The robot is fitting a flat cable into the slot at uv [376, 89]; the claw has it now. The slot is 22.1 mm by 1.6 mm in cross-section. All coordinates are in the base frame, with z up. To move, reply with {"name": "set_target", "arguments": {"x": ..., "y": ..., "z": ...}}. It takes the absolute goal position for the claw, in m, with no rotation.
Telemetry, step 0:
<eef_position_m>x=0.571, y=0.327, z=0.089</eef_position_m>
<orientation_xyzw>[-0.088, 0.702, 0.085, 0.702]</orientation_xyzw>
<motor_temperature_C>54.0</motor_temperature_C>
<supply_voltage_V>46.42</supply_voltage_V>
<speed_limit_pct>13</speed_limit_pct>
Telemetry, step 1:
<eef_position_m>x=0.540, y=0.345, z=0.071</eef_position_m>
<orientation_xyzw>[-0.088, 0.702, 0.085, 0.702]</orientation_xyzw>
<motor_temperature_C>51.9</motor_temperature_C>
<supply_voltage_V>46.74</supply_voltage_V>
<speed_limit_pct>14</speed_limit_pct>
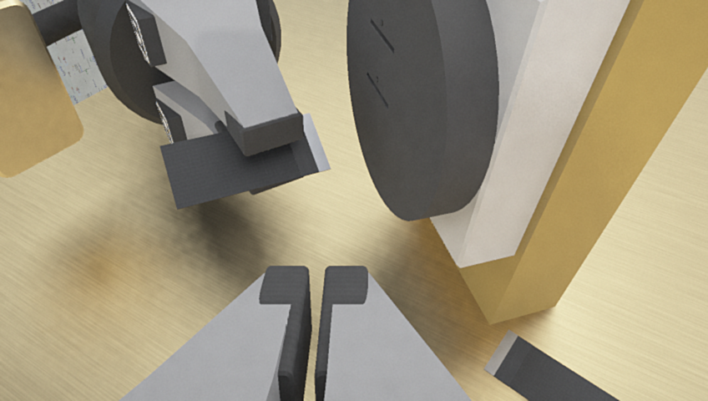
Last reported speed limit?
14%

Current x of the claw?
0.540

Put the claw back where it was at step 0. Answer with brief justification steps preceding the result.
Now at x=0.540, y=0.345, z=0.071
Move by x=0.031, y=-0.018, z=0.018
x: 0.540 + 0.031 = 0.571
y: 0.345 - 0.018 = 0.327
z: 0.071 + 0.018 = 0.089
So: {"name": "set_target", "arguments": {"x": 0.571, "y": 0.327, "z": 0.089}}
